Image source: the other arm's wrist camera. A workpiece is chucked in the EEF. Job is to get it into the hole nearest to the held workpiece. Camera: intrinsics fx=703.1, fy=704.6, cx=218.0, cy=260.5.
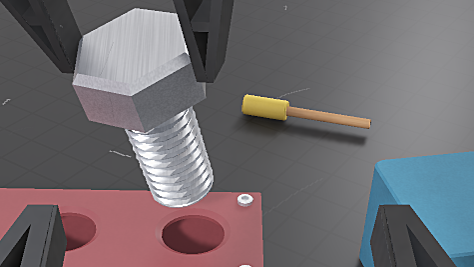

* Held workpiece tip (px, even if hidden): (183, 185)
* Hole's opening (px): (192, 230)
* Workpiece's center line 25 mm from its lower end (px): (161, 123)
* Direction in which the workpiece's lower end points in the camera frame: [0.21, 0.60, 0.77]
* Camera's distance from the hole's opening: 22.5 cm
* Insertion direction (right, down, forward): [0.00, 0.76, 0.65]
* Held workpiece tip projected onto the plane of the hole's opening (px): (184, 227)
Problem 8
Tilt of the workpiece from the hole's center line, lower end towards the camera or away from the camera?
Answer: Away
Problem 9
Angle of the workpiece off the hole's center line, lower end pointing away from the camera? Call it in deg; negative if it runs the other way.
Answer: 11
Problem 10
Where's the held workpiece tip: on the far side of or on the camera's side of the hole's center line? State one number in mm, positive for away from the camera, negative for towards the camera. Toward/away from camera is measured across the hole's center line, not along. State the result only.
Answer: 1.7
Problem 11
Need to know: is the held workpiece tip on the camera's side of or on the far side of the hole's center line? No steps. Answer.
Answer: Far side
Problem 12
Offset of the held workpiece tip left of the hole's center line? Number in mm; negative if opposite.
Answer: 2.6
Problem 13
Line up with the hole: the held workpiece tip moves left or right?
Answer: Right
